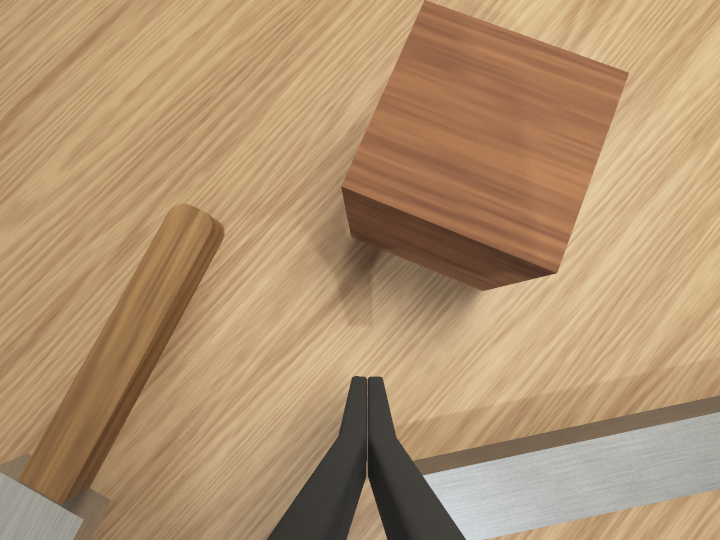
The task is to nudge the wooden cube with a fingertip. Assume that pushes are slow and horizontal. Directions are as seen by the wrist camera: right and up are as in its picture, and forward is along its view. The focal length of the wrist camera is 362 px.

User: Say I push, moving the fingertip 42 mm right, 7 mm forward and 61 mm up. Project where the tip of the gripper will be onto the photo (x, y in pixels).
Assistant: (495, 198)

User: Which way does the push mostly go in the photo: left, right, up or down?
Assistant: up

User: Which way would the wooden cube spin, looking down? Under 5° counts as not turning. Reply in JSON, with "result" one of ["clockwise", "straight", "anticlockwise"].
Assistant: {"result": "anticlockwise"}

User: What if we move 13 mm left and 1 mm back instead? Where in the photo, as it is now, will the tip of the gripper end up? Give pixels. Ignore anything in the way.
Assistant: (323, 394)

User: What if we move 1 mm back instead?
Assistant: (367, 396)

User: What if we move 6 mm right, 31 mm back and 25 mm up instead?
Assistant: (396, 331)
